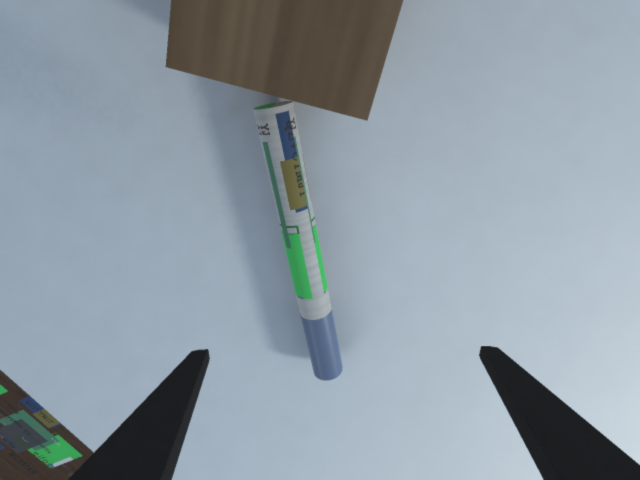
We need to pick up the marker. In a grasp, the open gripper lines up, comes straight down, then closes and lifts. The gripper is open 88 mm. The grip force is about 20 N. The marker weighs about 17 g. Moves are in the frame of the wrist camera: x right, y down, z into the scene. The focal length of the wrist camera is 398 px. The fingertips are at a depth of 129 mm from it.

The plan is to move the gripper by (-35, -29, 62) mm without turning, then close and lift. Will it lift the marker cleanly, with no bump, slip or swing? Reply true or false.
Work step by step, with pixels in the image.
Open fingertips: (171, 255) and (355, 254)
Their height above the table: 4 mm
Way in: clear.
The fingers overlap it by 12 mm from their tips.
Width at the pads: 15 mm
Once gripped, the pads press on it about 5° from head-on.
Weight: about 17 g
Center of mass: (305, 259), 0 mm horizontally from the middle of where it's gripped
The pads can hold that.
Answer: true

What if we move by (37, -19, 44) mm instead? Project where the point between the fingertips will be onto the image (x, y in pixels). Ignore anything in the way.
(424, 280)

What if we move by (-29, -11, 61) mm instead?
(276, 293)
